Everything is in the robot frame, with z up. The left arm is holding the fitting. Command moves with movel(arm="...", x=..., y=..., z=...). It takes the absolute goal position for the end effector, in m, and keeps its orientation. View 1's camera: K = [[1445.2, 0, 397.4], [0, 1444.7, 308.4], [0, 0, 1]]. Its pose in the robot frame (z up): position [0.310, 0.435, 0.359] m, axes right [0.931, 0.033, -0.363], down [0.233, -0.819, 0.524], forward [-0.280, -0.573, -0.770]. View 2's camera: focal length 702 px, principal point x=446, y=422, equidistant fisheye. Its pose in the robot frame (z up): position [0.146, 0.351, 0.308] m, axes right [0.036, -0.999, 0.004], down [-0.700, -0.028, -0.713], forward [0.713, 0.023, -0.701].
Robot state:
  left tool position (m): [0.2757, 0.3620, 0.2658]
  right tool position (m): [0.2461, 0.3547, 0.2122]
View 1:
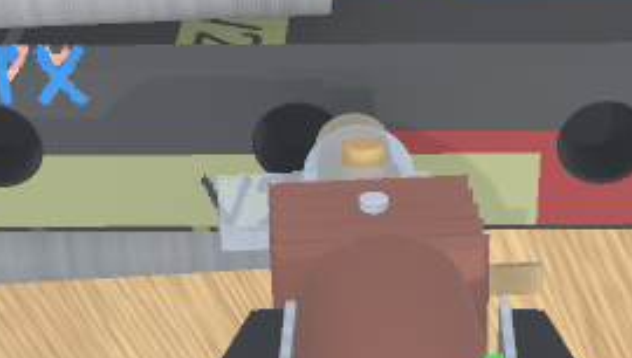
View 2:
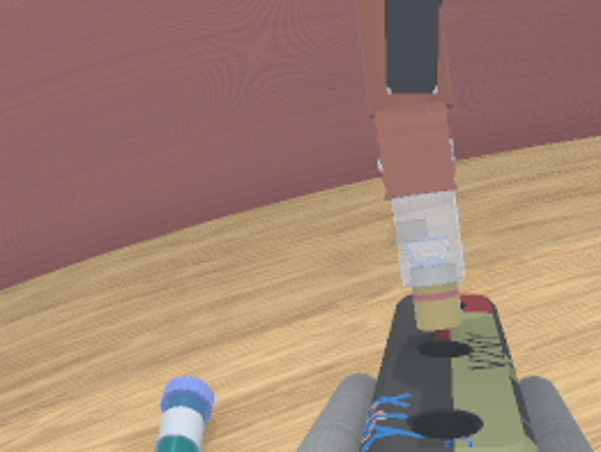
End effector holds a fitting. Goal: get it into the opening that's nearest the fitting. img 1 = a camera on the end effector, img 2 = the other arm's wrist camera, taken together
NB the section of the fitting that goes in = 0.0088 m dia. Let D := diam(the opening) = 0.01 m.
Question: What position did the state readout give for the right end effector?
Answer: [0.2461, 0.3547, 0.2122]
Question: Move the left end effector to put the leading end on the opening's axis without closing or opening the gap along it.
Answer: movel(arm="left", x=0.2699, y=0.3609, z=0.2680)
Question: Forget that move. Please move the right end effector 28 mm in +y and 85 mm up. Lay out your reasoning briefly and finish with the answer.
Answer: Now at [0.2461, 0.3547, 0.2122]
Move by [0.0000, 0.0280, 0.0850]
x: 0.2461 + 0.0000 = 0.2461
y: 0.3547 + 0.0280 = 0.3827
z: 0.2122 + 0.0850 = 0.2972
So: movel(arm="right", x=0.2461, y=0.3827, z=0.2972)
